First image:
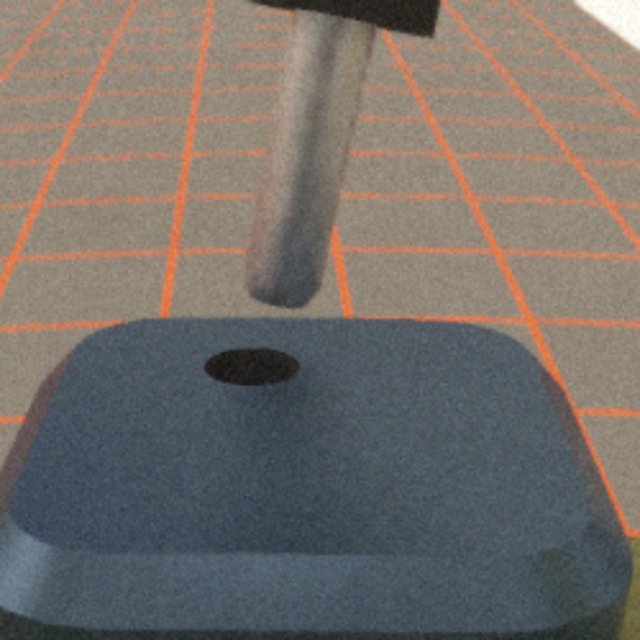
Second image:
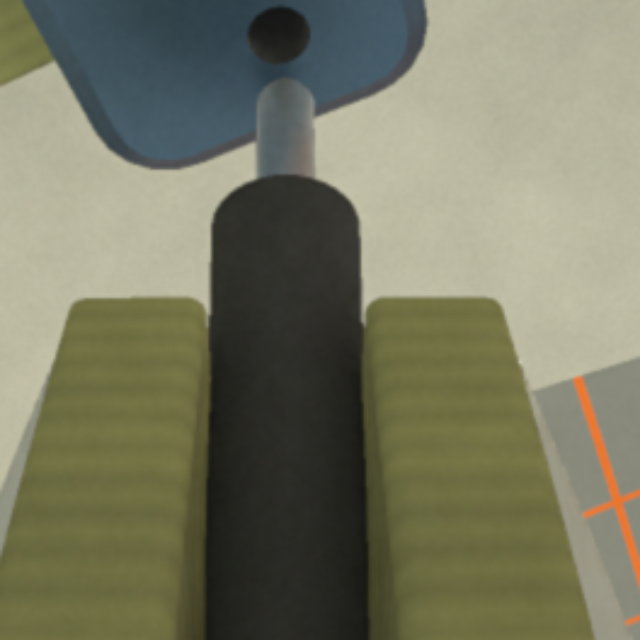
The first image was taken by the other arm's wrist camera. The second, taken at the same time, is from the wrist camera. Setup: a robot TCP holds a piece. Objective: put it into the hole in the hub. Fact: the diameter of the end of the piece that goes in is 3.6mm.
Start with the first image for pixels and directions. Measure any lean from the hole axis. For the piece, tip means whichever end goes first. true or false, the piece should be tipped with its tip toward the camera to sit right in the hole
false
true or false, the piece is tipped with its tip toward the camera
true
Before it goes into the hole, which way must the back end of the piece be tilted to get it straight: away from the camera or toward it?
The back end must be tilted 8° toward the camera.
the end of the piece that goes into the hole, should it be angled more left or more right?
right
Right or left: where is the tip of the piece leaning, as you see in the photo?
left
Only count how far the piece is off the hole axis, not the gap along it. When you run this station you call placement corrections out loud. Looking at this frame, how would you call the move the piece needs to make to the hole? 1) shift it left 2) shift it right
1
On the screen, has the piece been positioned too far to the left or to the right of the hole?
It has been positioned too far to the right.
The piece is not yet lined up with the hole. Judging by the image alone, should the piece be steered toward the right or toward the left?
Toward the left
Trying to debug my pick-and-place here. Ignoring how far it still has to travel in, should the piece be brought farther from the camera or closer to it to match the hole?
Closer
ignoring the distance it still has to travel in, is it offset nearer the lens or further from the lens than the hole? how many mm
further from the lens, 3.2 mm
